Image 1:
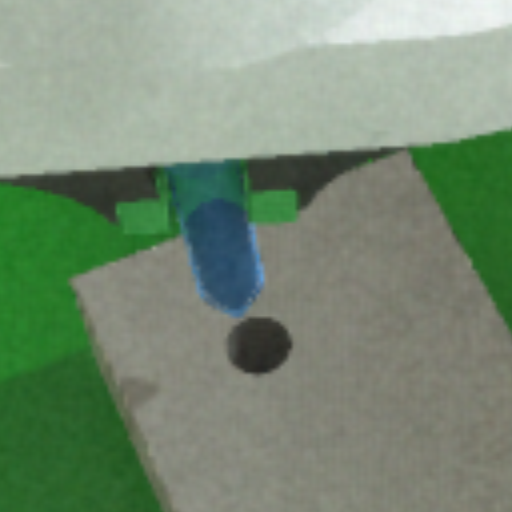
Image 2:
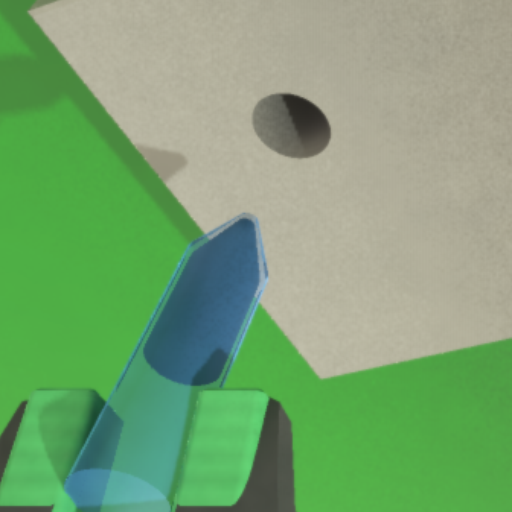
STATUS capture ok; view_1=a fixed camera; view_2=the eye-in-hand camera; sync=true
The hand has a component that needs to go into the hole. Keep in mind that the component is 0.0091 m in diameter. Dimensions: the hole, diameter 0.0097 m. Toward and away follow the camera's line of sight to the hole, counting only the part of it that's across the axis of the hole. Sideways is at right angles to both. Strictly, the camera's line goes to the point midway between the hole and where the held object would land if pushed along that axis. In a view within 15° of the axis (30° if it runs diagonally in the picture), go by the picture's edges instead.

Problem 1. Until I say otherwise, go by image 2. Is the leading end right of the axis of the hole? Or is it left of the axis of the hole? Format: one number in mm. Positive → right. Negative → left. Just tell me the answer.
-0.5
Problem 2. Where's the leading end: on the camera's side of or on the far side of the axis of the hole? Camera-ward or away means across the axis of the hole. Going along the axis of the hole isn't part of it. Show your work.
Image 2: leading end at (248, 220), hole at (291, 126)
Image 1: leading end at (237, 311), hole at (258, 345)
Let g be the gap along the axis, d the offset away from image 2's camera, and s the offset to the right in image 2
s ≈ -0.5 mm
In image 2 it looks 11.9 mm out along the axis: 0.62 g + 0.78 d = 11.9
In image 1 it looks 5.2 mm out along the axis: 0.49 g - 0.74 d - 0.47 s = 5.2
Solving: g = 15.1 mm, d = 3.3 mm
Answer: far side
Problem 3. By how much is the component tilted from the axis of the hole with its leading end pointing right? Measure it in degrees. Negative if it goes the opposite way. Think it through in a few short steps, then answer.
Leading end at (248, 220)
30 mm back along its center line: (154, 421)
If it were straight, that would be at (165, 423)
The difference has a component of 10.6 px left
At about 11.28 px/mm, that's 10.6 / 11.28 = 0.9 mm
Its tail end leans asin(0.9 / 30) = 2° that way, so its leading end points right
Answer: 2
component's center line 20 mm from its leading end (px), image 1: (218, 233)
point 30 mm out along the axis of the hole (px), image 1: (241, 236)
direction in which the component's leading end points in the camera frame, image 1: [0.03, 0.44, 0.90]
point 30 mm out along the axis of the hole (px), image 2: (224, 293)
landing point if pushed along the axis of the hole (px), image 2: (280, 143)
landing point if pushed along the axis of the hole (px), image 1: (246, 362)
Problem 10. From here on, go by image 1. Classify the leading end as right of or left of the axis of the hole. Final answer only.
left
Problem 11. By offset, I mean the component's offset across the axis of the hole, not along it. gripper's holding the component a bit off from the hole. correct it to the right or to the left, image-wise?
to the right
